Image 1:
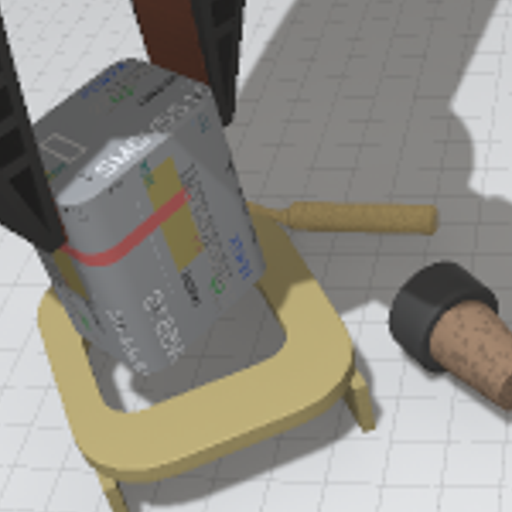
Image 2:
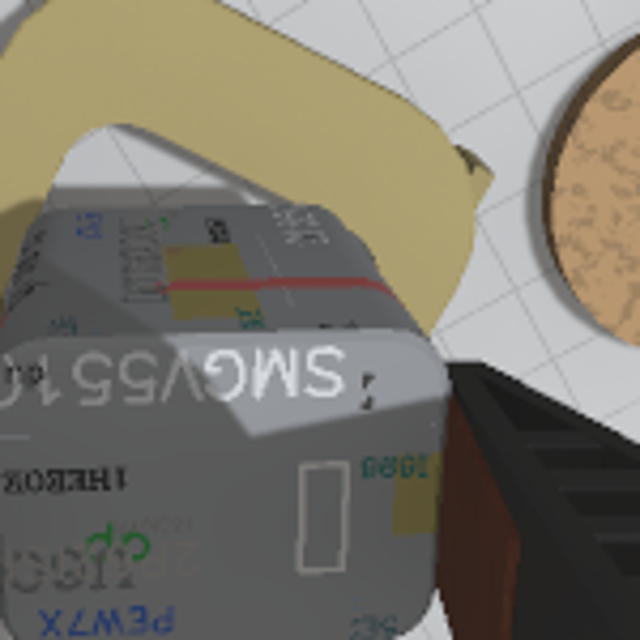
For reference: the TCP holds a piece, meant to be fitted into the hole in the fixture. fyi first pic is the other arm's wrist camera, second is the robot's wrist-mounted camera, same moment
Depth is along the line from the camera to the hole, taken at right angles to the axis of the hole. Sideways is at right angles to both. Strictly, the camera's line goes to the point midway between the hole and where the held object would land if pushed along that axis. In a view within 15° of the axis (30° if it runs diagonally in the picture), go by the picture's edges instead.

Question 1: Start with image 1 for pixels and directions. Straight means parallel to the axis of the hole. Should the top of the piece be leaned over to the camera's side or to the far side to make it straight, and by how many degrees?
To the far side, 3 degrees.
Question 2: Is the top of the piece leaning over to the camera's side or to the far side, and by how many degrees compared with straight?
To the camera's side, 3 degrees.
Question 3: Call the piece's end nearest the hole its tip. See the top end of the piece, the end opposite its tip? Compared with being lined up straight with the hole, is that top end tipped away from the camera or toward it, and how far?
Toward the camera, 3 degrees.
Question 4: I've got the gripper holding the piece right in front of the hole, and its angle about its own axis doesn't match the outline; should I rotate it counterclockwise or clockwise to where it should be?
Rotate it 26° clockwise.
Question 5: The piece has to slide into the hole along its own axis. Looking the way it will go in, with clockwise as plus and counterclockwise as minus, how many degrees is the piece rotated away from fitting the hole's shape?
-26°
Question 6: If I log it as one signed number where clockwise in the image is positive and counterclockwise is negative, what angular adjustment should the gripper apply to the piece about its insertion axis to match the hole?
26°
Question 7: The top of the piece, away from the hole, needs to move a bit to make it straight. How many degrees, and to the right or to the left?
3° to the right
